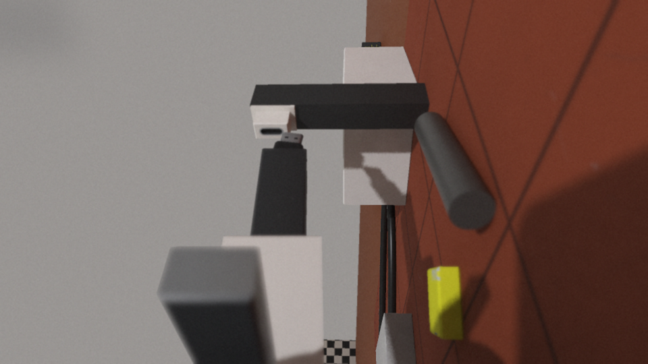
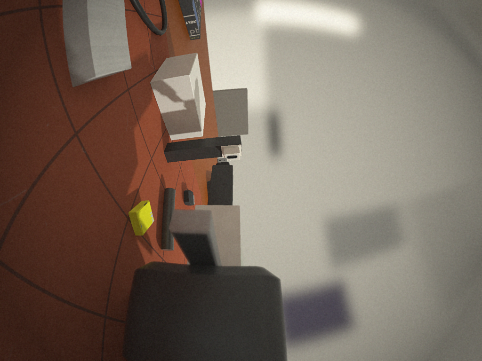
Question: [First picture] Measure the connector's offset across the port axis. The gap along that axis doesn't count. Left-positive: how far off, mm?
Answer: -8.6 mm

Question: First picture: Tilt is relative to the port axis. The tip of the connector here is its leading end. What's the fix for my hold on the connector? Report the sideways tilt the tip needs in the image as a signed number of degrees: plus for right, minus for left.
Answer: -5°

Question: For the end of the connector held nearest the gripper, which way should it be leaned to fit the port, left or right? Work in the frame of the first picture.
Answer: right

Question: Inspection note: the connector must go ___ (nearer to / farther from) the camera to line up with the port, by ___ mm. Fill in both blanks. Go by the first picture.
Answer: Farther from, 2.0 mm

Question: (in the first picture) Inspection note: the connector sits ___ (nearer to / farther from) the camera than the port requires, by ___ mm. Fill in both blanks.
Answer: Nearer to, 2.0 mm

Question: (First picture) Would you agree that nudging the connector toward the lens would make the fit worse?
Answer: Yes
